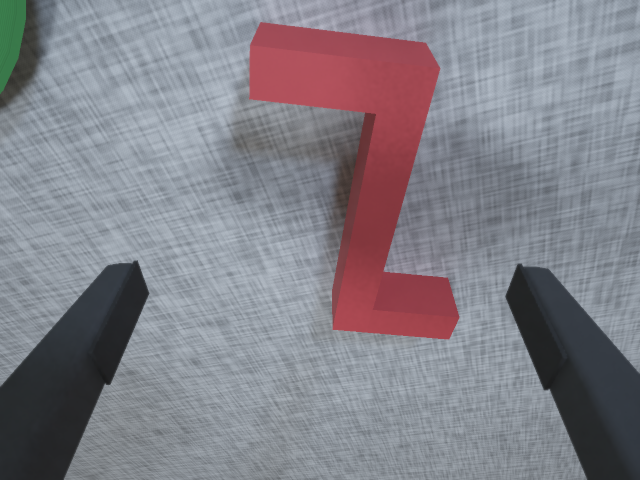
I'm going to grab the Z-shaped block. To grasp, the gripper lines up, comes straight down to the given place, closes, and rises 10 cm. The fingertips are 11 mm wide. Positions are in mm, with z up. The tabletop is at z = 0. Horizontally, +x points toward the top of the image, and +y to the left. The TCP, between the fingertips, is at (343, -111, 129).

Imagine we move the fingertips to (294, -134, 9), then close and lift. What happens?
It's held firmly, and lifts cleanly.

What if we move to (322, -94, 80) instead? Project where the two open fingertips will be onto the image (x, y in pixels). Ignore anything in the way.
(156, 223) and (405, 225)

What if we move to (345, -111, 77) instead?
(192, 164) and (463, 166)
